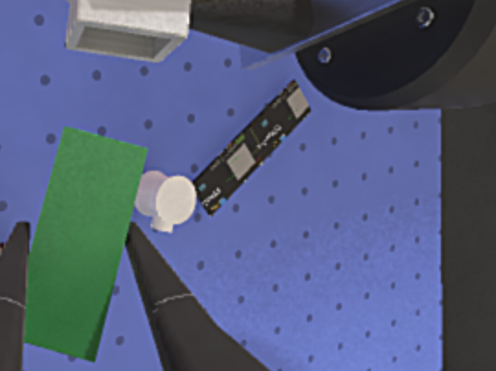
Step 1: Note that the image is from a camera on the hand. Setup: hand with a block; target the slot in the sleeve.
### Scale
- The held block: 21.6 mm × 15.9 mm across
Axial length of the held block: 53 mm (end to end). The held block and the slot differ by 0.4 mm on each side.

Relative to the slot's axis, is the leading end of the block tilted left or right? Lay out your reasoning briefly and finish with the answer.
Leading end at (102, 141)
50 mm back along its center line: (52, 330)
If it were straight, that would be at (80, 336)
The difference has a component of 28.0 px left
At about 3.99 px/mm, that's 28.0 / 3.99 = 7.0 mm
Its rear end leans asin(7.0 / 50) = 8° that way, so its leading end points right
=> right

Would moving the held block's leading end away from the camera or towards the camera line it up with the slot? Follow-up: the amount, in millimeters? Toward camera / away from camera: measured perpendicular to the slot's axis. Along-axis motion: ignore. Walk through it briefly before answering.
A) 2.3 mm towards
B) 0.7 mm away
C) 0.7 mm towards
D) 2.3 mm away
Leading end at (102, 141), slot at (121, 43)
Gap along the axis ≈ 26.5 mm
Pushed straight in, it lands at (113, 45)
Its miss has a component of 3.0 px away from the camera
Scale that way ≈ 1.28 px/mm
Offset = 3.0 / 1.28 = 2.3 mm
=> A

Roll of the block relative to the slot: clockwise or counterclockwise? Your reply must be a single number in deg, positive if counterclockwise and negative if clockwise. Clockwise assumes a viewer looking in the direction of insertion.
+4

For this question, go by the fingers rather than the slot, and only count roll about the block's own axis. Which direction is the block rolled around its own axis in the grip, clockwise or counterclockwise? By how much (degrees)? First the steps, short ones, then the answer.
Across its leading end, its midline runs from (63, 130) to (141, 151)
Square in the fingers, that would run from (63, 130) to (141, 151)
So it's rolled about 0°
=> 0°

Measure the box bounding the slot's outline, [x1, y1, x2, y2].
[75, 26, 172, 58]

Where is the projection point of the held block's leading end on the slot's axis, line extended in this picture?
(110, 140)

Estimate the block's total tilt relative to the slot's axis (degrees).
8°
